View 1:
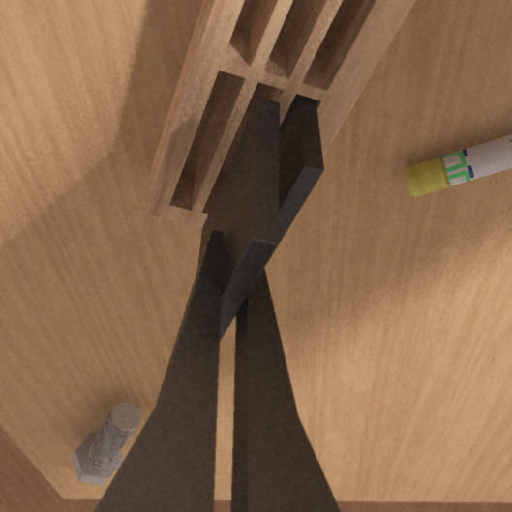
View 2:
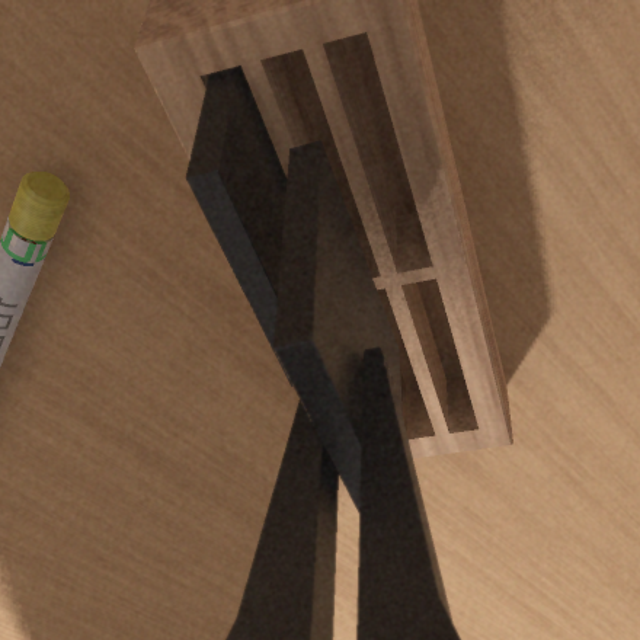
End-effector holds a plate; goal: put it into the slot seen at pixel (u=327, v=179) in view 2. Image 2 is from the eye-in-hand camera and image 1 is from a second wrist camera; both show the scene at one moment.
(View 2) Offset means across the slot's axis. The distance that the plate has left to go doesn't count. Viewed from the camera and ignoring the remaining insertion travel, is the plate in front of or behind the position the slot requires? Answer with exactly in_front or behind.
behind
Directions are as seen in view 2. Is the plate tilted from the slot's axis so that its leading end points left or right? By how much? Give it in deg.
left, 1 degree
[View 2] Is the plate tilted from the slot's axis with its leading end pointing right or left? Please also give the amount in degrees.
left, 1 degree
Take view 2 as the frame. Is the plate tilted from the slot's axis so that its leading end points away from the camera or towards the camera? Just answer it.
away
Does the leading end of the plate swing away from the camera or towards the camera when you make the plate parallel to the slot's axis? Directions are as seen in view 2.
towards
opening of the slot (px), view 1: [238, 157]
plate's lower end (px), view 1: [236, 172]
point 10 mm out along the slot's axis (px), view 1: [238, 182]
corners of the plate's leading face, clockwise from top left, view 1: [258, 95], [279, 102], [219, 232], [202, 228]
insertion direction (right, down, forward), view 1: [0.04, -0.76, 0.64]
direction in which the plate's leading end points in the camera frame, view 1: [0.08, -0.77, 0.63]
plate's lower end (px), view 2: [350, 259]
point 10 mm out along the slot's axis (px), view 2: [324, 217]
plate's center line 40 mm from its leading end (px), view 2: [349, 448]
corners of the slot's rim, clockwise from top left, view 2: [260, 60], [302, 48], [381, 276], [346, 283]
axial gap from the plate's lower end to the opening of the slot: 13.9 mm
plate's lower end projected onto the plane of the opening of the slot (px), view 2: [352, 206]
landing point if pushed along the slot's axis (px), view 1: [237, 137]
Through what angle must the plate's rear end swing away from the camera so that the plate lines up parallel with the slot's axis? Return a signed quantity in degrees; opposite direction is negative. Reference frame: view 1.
-1
